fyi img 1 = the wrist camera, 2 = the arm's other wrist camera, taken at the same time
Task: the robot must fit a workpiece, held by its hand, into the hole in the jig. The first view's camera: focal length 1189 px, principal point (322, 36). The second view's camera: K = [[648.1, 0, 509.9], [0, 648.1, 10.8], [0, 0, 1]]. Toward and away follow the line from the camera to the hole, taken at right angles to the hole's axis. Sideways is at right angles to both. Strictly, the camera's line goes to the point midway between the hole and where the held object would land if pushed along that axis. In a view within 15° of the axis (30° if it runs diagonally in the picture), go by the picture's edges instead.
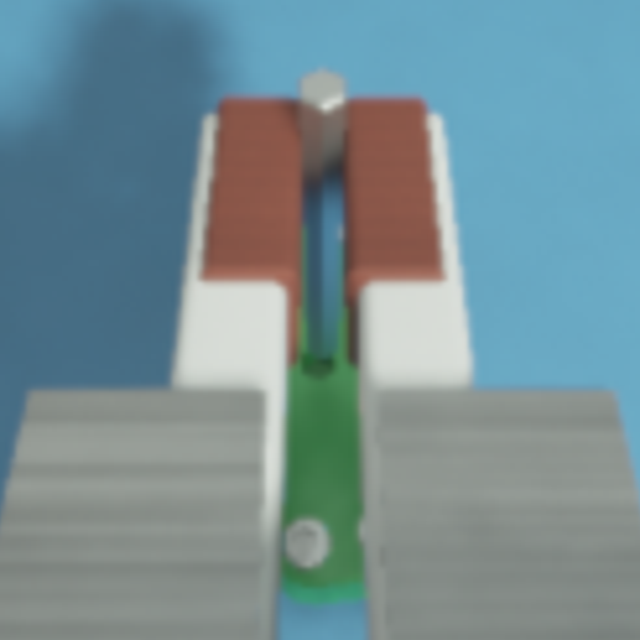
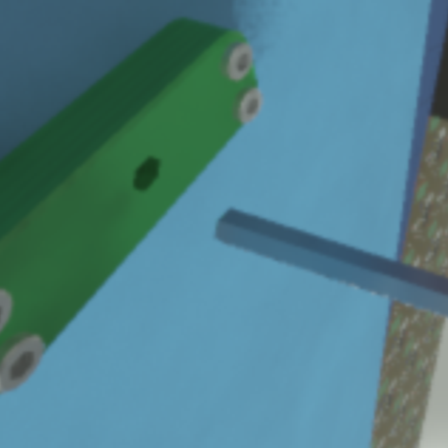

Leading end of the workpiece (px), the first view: (322, 343)
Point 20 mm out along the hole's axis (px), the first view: (317, 306)

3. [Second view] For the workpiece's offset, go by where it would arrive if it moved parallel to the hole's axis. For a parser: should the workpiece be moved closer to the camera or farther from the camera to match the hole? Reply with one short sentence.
It should be moved farther from the camera.

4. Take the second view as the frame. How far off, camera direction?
1.5 mm too close to the camera.
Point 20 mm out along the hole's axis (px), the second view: (265, 211)

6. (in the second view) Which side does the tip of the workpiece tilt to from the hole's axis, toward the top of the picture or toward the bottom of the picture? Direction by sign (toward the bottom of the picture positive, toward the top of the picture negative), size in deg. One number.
0
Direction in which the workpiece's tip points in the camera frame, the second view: [-0.96, -0.22, 0.19]
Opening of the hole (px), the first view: (318, 362)
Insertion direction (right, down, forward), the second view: [-0.96, -0.22, 0.19]
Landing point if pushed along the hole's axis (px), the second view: (129, 193)
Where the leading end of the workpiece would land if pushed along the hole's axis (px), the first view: (322, 385)
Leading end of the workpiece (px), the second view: (224, 224)

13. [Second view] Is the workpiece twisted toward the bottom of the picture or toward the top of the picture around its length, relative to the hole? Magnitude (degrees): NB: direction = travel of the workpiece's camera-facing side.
Hard to tell from this view: probably between 22° up and 10° down. I'd look again from closer, or from another side.

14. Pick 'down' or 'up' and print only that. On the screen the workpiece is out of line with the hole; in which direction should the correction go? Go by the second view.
up

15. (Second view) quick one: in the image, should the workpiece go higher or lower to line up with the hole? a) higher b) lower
a
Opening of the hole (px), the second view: (146, 174)
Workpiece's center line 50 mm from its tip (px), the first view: (322, 151)

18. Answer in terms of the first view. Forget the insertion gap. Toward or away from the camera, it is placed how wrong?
Too much toward the camera
